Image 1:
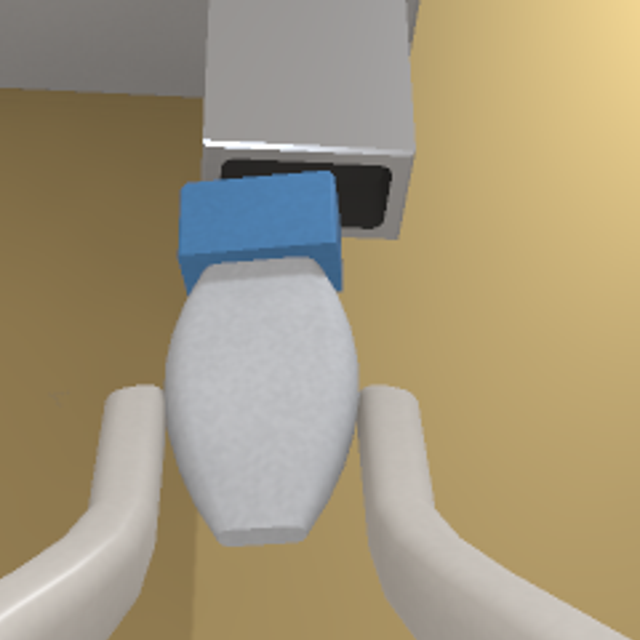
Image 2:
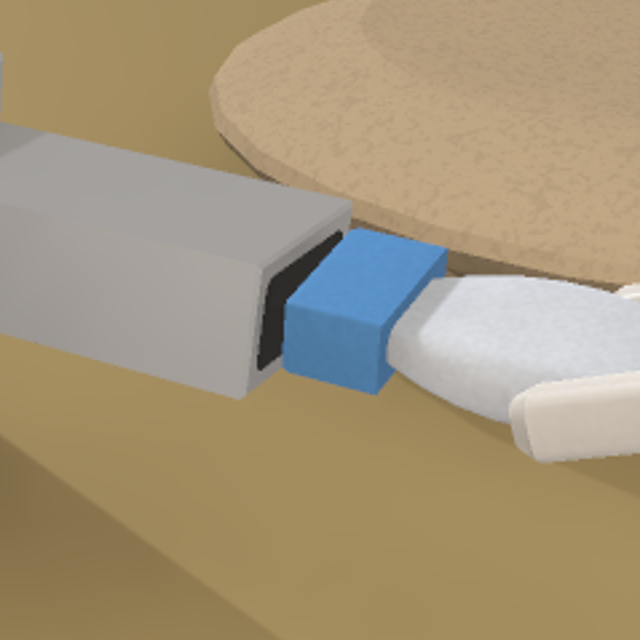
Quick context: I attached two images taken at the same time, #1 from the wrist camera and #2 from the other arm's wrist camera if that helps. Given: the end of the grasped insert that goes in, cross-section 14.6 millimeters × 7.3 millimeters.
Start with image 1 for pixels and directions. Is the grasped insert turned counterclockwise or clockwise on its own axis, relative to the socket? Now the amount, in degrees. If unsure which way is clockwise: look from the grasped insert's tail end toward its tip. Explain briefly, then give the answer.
Across its tip, its midline runs from (190, 207) to (333, 194)
Matched to the socket, that would run from (189, 198) to (333, 204)
So it's rolled about 11° counterclockwise
=> 11° counterclockwise

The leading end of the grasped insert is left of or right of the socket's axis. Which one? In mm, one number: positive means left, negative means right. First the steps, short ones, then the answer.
Tip at (261, 201), socket at (304, 194)
Gap along the axis ≈ 3.3 mm
Pushed straight in, it lands at (261, 175)
Its miss has a component of 42.3 px left
Scale that way ≈ 10.19 px/mm
Offset = 42.3 / 10.19 = 4.2 mm
=> 4.2

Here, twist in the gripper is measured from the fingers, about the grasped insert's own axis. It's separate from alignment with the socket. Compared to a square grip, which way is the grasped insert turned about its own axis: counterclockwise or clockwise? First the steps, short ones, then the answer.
Across its tip, its midline runs from (190, 207) to (333, 194)
Square in the fingers, that would run from (189, 201) to (333, 201)
So it's rolled about 7° counterclockwise
=> counterclockwise

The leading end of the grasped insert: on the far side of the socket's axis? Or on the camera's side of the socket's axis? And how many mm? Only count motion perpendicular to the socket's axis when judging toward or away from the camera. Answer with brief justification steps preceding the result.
Image 1: tip at (261, 201), socket at (304, 194)
Image 2: tip at (317, 297), socket at (300, 299)
Let g be the gap along the axis, d the offset away from image 1's camera, and s the offset to the right in image 1
s ≈ -4.2 mm
In image 1 it looks 0.6 mm out along the axis: 0.74 g + 0.67 d + 0.01 s = 0.6
In image 2 it looks -0.5 mm across the axis (down is positive): 0.89 d - 0.46 s = -0.5
Solving: g = 3.3 mm, d = -2.7 mm
=> 2.7 mm to the camera's side

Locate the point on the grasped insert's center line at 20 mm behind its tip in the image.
(261, 369)

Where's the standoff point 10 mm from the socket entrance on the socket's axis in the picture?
(304, 272)

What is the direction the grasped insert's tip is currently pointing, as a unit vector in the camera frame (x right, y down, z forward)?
[0.00, -0.80, 0.59]

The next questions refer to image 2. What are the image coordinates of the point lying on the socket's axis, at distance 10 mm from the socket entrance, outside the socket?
(401, 324)

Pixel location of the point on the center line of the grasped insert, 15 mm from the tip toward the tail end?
(476, 336)

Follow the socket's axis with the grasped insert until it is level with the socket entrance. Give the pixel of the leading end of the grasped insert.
(283, 289)
